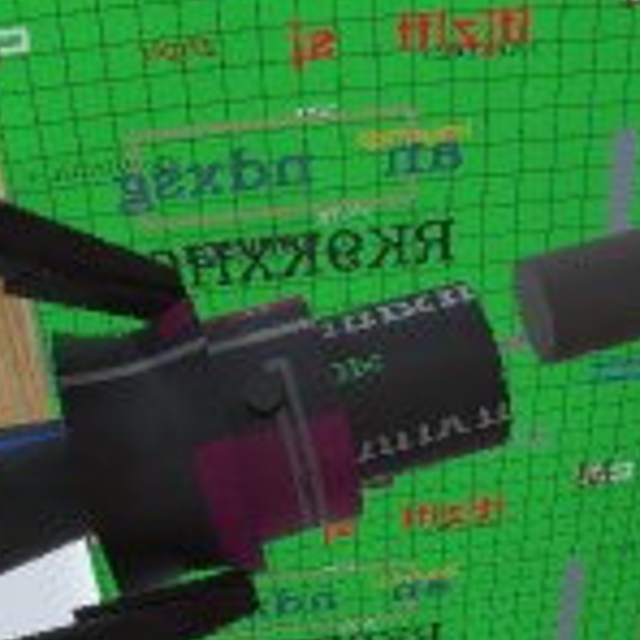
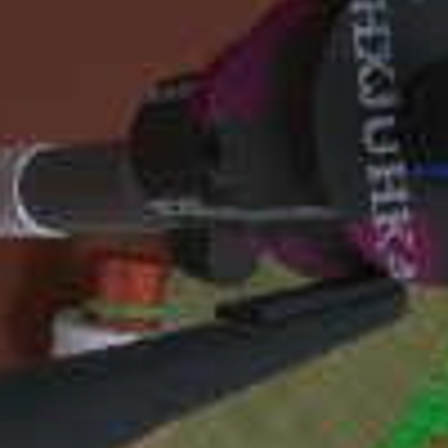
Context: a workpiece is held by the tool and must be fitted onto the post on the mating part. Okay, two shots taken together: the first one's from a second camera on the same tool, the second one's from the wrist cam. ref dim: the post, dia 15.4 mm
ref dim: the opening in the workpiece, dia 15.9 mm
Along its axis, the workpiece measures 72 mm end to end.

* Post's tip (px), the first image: x=533, y=311
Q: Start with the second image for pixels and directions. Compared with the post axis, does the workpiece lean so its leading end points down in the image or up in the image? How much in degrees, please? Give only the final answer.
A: 0.0 degrees
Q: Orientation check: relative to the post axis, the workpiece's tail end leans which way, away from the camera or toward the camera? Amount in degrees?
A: 0.0 degrees
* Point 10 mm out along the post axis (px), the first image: x=465, y=330
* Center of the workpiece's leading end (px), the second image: x=193, y=149
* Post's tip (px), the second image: x=161, y=182
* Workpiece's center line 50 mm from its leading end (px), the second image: x=417, y=127
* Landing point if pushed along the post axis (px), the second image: x=161, y=152
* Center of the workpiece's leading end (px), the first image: x=481, y=363
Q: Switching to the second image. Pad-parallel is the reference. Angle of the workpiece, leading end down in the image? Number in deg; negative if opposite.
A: 2.5
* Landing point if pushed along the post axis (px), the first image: x=543, y=345
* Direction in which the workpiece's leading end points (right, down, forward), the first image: [0.96, -0.27, 0.10]
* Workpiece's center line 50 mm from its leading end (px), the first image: x=123, y=463
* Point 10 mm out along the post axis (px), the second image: x=196, y=180
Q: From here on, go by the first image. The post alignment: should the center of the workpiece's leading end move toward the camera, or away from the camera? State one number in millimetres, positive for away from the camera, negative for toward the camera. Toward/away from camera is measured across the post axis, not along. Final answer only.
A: 0
